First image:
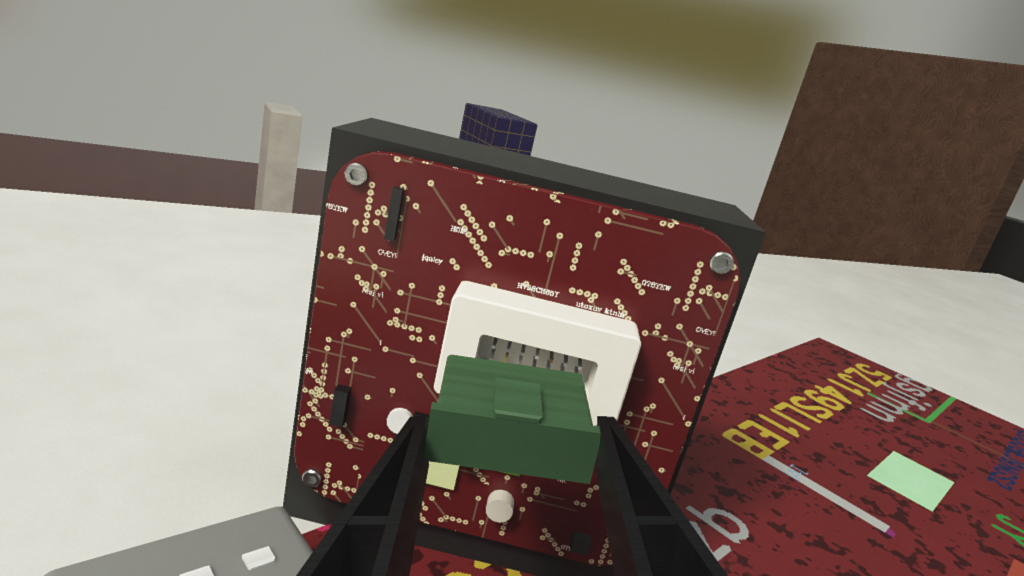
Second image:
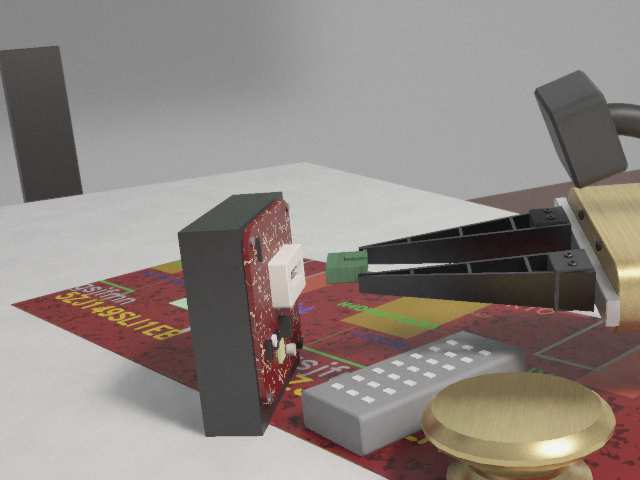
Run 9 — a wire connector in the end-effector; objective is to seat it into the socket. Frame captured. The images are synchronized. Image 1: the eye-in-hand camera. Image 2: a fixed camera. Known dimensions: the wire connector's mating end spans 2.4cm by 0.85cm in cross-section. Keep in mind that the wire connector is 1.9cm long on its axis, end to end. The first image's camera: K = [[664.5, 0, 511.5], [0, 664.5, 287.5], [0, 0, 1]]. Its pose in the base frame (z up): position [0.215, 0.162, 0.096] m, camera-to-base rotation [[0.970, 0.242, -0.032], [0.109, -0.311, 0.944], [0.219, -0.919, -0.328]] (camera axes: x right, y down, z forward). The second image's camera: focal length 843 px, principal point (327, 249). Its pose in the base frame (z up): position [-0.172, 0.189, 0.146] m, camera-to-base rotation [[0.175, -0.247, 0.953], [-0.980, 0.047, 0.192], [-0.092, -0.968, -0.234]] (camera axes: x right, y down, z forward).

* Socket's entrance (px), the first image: (534, 367)
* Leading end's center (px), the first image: (512, 384)
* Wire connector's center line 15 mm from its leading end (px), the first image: (512, 431)
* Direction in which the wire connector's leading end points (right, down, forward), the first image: [0.00, -0.34, 0.94]
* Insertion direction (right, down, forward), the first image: [0.09, -0.31, 0.94]
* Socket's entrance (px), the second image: (296, 274)
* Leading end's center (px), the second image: (327, 268)
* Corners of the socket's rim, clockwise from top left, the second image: (300, 259), (301, 276), (292, 290), (290, 272)
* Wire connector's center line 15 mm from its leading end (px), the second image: (358, 266)
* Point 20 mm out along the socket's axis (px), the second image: (336, 272)
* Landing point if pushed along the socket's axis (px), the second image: (294, 269)
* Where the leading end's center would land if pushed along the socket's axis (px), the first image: (519, 347)
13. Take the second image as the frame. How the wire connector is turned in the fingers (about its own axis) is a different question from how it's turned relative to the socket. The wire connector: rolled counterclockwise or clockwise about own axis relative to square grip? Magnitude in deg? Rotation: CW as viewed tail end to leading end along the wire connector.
Clockwise, 9°
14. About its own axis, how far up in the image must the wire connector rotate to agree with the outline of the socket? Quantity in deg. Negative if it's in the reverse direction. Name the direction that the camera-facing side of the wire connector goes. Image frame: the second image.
3
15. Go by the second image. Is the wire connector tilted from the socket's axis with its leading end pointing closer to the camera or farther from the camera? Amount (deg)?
Closer, 6°
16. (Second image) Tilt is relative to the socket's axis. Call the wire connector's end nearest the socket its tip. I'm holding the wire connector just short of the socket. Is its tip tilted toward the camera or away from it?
Toward the camera.
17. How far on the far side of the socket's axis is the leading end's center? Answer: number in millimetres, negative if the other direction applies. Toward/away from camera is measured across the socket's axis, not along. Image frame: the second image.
-5
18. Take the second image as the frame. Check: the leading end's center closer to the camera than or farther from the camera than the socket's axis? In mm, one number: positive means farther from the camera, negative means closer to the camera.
-5
